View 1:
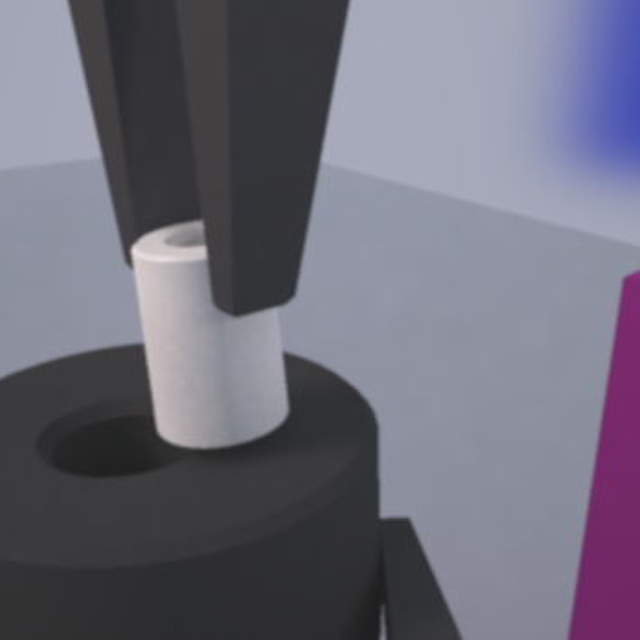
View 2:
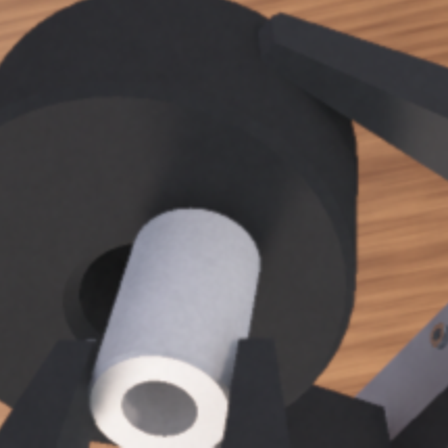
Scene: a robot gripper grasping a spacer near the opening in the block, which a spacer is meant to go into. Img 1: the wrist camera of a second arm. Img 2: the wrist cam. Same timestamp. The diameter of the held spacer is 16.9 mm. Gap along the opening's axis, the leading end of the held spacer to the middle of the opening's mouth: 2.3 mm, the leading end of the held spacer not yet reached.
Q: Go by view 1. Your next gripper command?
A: Tilt the spacer's tail end 4° right, pivoting on its leading end. Move the spacer 13 mm left and 2 mm farther from the camera. Then guide it straight in.
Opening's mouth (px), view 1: [124, 433]
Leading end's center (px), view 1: [223, 415]
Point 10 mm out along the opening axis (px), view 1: [119, 360]
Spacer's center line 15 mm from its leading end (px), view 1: [208, 304]
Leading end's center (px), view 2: [196, 259]
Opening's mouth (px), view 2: [143, 308]
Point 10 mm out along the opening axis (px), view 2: [129, 362]
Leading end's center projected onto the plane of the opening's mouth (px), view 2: [198, 248]
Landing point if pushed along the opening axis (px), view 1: [223, 432]
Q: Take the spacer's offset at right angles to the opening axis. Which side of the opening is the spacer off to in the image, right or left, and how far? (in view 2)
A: Right, 5 mm
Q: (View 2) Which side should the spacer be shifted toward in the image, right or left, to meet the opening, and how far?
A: Left, 5 mm
